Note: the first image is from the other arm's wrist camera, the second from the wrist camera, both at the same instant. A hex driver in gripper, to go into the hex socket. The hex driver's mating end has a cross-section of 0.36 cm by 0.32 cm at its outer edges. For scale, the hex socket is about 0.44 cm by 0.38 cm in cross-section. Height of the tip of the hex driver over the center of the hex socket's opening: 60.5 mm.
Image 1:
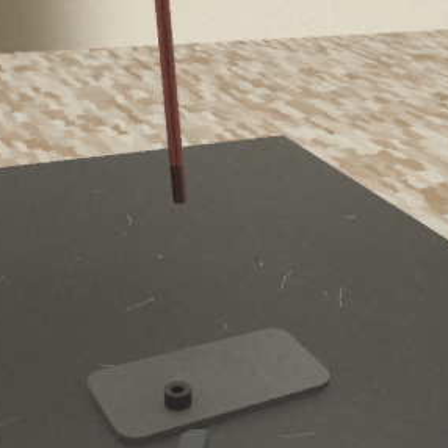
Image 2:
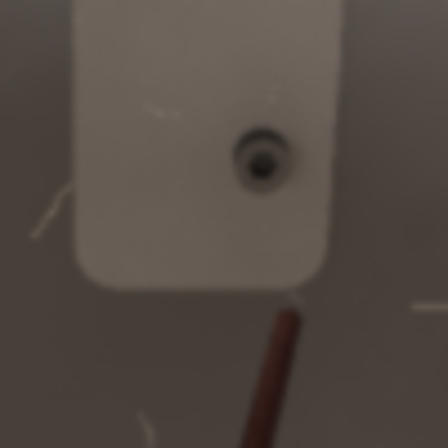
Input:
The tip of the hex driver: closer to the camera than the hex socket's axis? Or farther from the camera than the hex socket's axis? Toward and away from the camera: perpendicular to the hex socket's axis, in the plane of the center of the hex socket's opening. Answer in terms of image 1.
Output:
Farther

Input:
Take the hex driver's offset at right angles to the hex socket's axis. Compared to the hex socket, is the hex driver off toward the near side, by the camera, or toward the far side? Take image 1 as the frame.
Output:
Toward the far side, 1.3 mm.

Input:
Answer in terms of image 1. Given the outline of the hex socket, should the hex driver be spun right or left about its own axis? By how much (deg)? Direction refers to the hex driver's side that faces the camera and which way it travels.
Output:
Hard to tell from this view: probably between 36 degrees left and 8 degrees right. A closer look or another angle would help.

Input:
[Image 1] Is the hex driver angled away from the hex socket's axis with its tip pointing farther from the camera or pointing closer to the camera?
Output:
Closer

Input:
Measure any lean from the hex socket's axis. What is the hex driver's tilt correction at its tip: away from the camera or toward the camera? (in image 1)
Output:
The tip needs 9° away from the camera.

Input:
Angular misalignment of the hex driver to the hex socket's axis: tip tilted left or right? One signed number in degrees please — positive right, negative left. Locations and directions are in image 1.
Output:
3

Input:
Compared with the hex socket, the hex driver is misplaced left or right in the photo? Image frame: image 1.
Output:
Right

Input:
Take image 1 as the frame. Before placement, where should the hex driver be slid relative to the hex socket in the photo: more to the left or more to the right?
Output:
It should be slid more to the left.
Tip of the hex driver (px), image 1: (180, 202)
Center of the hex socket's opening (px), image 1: (177, 388)
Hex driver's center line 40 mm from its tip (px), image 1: (165, 41)
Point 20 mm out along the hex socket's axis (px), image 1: (175, 333)
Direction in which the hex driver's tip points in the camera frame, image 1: [0.02, 0.90, 0.43]
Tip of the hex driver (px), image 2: (288, 319)
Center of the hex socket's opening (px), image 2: (262, 167)
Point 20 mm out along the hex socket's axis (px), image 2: (270, 218)
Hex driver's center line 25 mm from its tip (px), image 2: (266, 408)
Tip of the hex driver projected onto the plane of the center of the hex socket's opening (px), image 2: (262, 146)
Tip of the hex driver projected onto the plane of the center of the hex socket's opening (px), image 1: (186, 386)

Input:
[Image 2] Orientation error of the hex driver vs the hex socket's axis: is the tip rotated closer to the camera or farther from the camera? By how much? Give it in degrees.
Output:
Farther, 3 degrees

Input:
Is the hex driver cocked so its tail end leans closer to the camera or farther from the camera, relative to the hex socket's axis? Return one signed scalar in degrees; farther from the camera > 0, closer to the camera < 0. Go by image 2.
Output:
-3
